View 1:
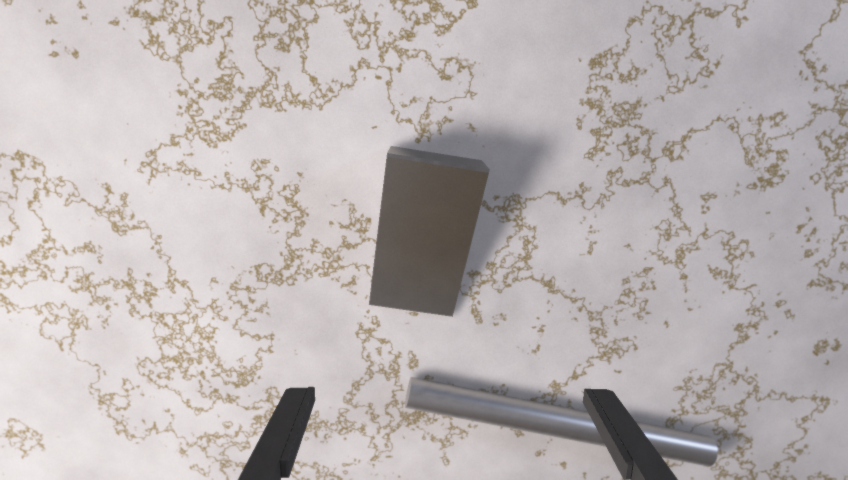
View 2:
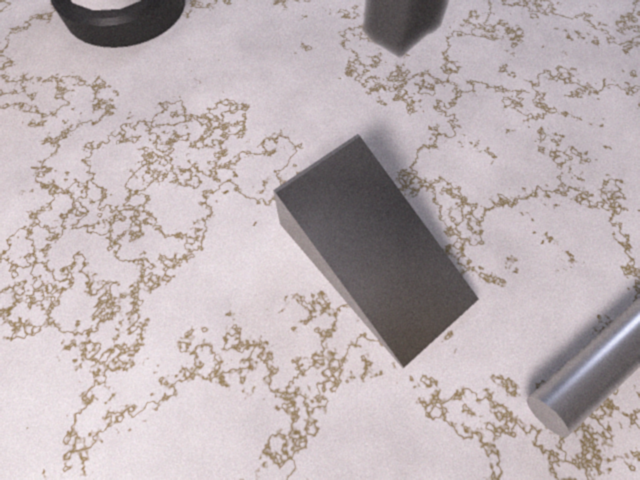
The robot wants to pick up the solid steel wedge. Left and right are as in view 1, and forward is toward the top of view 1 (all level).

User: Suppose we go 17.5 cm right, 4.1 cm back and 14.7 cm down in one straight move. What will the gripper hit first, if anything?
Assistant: Nothing
